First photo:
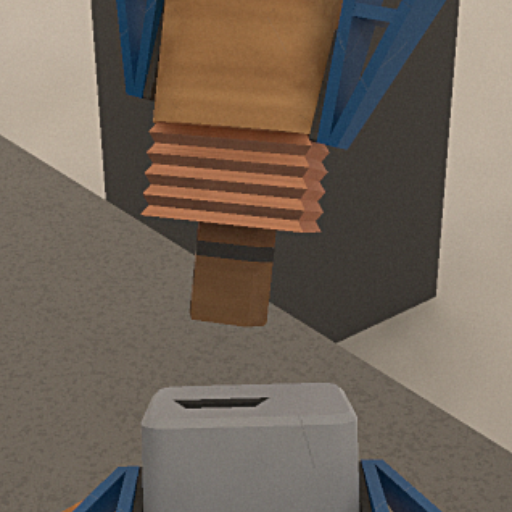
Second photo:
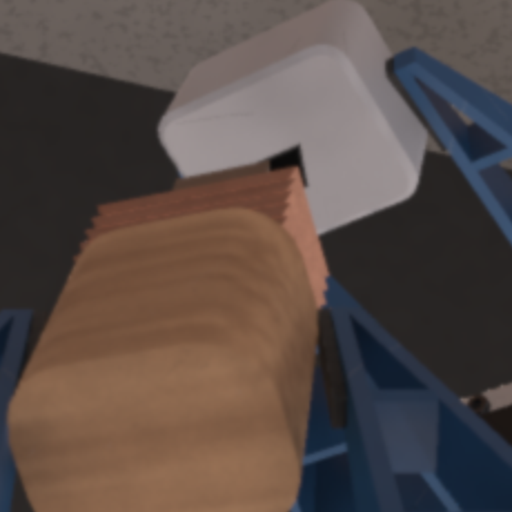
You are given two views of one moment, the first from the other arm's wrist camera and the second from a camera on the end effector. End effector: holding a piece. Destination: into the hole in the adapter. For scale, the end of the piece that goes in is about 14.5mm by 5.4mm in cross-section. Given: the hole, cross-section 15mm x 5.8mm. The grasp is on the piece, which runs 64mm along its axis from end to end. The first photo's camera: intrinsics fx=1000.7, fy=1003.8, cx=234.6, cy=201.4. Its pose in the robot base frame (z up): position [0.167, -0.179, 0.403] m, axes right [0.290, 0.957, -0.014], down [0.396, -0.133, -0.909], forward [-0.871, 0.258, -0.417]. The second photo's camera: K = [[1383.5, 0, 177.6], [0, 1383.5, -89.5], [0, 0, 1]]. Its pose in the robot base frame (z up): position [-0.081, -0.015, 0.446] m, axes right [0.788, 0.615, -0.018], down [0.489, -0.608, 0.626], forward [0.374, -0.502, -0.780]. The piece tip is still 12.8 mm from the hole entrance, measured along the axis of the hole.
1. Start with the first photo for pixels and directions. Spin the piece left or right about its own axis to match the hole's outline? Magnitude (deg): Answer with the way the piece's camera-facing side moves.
right, 15°
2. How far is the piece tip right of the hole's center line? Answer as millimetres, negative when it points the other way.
1
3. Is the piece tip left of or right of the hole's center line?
right
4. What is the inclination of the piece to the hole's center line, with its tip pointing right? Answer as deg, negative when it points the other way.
-7
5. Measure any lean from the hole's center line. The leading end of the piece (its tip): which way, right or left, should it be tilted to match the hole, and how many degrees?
Right, 7°
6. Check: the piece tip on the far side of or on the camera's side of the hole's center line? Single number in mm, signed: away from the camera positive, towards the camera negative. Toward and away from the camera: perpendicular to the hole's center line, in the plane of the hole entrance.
7
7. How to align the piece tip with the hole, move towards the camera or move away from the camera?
towards
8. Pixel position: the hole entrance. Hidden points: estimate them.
(221, 403)
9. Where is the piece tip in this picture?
(223, 322)
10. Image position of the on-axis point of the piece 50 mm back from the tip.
(251, 38)
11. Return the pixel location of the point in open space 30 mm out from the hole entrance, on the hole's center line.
(215, 225)
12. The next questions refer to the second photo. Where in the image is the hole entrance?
(266, 181)
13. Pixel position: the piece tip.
(228, 185)
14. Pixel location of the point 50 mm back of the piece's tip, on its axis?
(172, 377)
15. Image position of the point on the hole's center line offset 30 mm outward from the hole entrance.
(221, 288)
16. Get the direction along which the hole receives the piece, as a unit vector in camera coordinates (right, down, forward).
[0.26, -0.32, 0.91]
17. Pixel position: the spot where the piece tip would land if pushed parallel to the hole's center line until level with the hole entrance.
(246, 144)
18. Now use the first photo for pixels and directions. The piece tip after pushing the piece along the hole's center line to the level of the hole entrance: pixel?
(225, 394)
